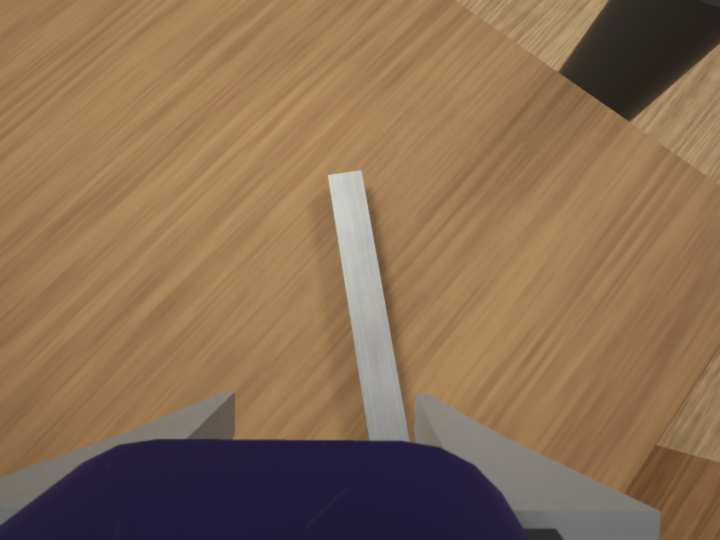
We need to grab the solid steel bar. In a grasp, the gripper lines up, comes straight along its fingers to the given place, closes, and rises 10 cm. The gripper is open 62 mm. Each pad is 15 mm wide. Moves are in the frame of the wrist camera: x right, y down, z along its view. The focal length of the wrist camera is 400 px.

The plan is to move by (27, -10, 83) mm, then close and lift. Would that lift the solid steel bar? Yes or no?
Yes

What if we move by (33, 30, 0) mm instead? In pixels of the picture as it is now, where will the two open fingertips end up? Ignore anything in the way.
(332, 501) and (511, 502)

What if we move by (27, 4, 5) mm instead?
(314, 420) and (487, 421)

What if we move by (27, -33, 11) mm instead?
(317, 314) and (484, 316)

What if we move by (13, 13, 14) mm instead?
(281, 434) and (444, 435)

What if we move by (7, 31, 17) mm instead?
(266, 477) and (426, 478)

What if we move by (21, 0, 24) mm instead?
(305, 391) and (458, 392)

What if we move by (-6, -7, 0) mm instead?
(216, 391) and (396, 393)

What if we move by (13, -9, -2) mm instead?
(272, 388) and (454, 390)
